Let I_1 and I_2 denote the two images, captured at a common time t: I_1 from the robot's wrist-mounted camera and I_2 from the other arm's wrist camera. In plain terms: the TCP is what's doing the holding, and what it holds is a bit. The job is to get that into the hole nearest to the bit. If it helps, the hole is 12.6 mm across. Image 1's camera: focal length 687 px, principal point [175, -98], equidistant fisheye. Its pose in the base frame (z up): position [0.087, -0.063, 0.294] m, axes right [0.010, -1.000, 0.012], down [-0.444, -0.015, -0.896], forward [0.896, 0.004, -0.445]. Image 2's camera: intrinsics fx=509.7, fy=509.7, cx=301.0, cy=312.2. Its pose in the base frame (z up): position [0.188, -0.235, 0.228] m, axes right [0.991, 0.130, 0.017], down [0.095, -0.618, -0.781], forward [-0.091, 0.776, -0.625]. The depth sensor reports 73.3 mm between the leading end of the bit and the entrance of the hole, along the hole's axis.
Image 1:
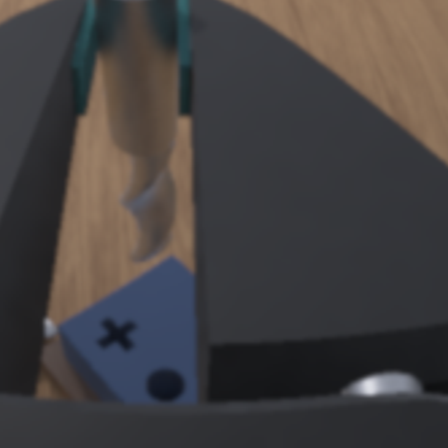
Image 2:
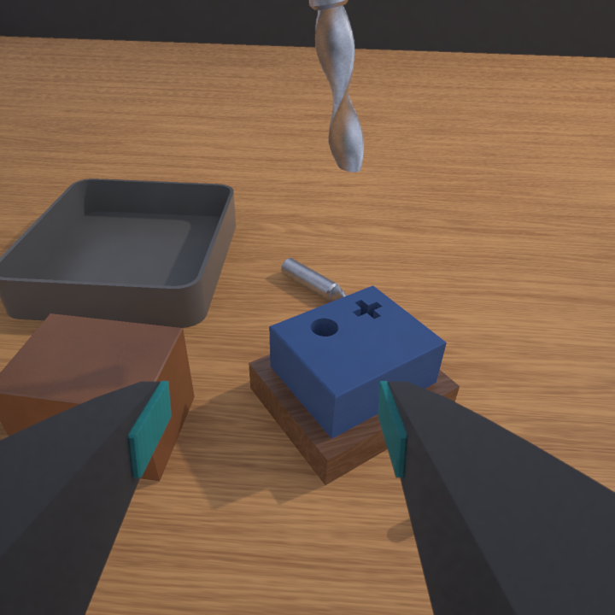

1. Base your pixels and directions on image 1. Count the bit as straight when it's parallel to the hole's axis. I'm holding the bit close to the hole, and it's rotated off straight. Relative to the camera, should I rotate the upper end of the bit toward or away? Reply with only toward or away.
away
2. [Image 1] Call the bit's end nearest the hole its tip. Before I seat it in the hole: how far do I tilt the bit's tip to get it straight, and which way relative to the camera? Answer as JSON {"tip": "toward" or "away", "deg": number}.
{"tip": "toward", "deg": 10.8}
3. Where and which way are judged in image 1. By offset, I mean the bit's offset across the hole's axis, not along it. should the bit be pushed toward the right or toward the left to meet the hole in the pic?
toward the right
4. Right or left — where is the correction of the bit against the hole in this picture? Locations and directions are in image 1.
Right
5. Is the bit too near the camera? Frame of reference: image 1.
No
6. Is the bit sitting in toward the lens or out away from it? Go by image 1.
out
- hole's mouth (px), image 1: [165, 385]
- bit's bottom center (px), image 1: [151, 246]
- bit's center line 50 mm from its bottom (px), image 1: [143, 134]
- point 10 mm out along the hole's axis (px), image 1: [165, 372]
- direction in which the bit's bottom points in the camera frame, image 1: [0.00, 0.80, 0.60]
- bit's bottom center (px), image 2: [349, 167]
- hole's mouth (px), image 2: [324, 327]
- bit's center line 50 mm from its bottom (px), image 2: [330, 9]
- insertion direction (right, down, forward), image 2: [-0.02, 0.78, 0.62]
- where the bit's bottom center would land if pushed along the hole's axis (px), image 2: [336, 323]
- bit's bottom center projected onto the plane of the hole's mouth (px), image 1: [154, 370]
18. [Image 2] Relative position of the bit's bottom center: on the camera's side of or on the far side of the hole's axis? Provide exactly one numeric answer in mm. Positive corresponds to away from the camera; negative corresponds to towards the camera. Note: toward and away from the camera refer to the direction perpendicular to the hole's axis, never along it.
+3.3
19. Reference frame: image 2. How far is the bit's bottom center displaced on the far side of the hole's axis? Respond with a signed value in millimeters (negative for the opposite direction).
+3.3
